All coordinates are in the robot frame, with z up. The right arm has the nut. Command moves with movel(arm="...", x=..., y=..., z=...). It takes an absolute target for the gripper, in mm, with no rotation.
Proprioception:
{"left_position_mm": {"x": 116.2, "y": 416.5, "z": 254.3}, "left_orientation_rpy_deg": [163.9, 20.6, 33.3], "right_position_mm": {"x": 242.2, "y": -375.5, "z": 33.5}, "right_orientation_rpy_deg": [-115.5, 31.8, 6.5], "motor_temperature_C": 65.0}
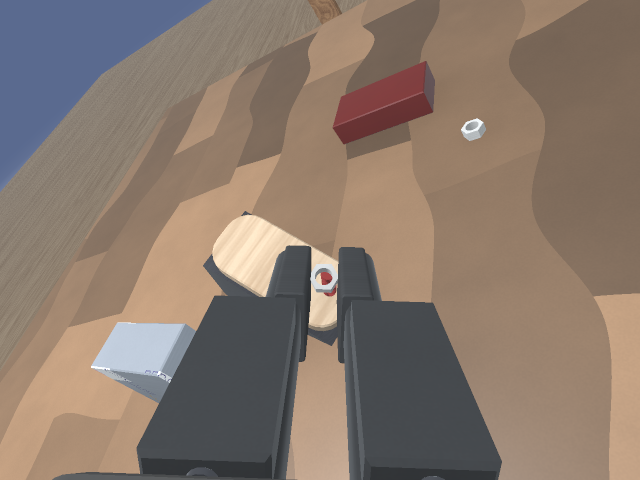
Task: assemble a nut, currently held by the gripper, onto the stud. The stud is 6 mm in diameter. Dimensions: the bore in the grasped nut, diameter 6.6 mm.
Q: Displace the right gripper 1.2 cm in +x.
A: movel(arm="right", x=254.2, y=-375.5, z=33.5)
